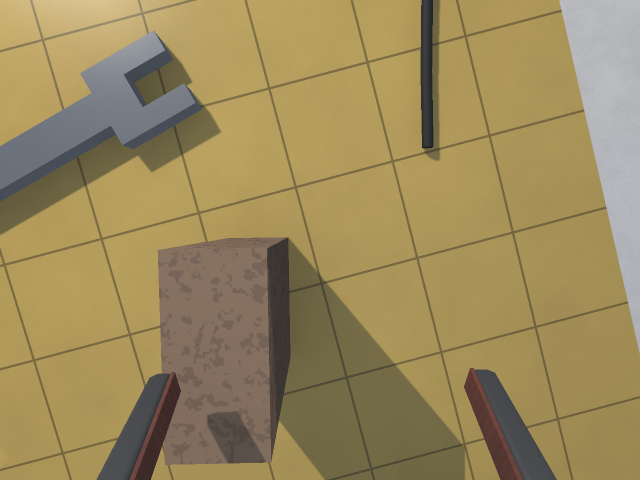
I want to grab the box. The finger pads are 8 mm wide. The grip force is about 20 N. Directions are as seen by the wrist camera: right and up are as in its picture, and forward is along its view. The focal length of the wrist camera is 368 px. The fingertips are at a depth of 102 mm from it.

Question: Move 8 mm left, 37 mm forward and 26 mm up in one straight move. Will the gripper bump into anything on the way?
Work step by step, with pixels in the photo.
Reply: Path of the gripper's tip: [323, 379] to [299, 272]
Height above the table: 100 mm to 62 mm
After 12 mm, a finger hits the box at [184, 356].
Answer: Yes.
